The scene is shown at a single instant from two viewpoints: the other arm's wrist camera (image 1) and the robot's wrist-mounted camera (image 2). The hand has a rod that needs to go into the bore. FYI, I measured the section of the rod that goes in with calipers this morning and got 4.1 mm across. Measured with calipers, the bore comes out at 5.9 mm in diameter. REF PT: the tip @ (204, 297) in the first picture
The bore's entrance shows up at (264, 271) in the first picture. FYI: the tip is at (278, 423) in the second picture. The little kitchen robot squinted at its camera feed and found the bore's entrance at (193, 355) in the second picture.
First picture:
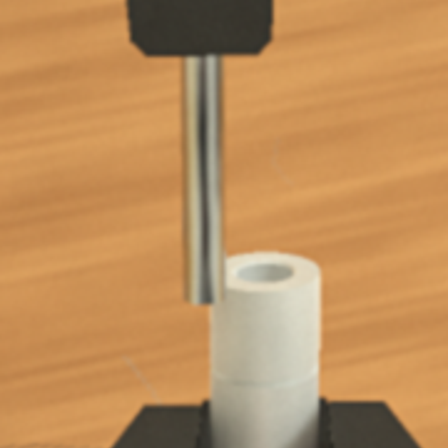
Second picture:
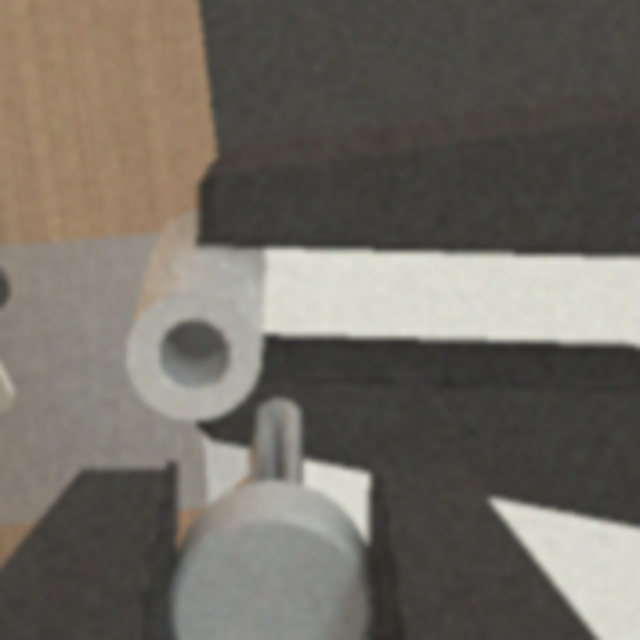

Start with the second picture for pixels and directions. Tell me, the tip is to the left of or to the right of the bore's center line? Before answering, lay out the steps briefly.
Tip at (278, 423), bore at (193, 355)
Gap along the axis ≈ 0.2 mm
Pushed straight in, it lands at (278, 422)
Its miss has a component of 91.0 px right
Scale that way ≈ 12.06 px/mm
Offset = 91.0 / 12.06 = 7.5 mm
Answer: right
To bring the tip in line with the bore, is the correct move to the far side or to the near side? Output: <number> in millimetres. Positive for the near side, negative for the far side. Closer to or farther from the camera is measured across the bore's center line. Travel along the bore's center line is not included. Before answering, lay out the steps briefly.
The second picture: tip at (278, 423), bore at (193, 355)
The first picture: tip at (204, 297), bore at (264, 271)
Let g be the gap along the axis, d the offset away from the second picture's camera, and s the offset to the right in the second picture
s ≈ 7.5 mm
In the second picture it looks 4.4 mm out along the axis: 0.3 g + 0.95 d - 0.07 s = 4.4
In the first picture it looks -2.3 mm out along the axis: 0.94 g + 0.03 d - 0.35 s = -2.3
Solving: g = 0.2 mm, d = 5.1 mm
Answer: 5.1
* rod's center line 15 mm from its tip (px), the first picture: (203, 146)
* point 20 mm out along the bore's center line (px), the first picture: (264, 78)
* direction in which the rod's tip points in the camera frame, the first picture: [-0.02, 0.98, 0.21]
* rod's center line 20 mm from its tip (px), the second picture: (274, 512)
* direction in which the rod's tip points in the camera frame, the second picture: [-0.08, -0.12, 0.99]
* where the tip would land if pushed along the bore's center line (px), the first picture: (204, 298)
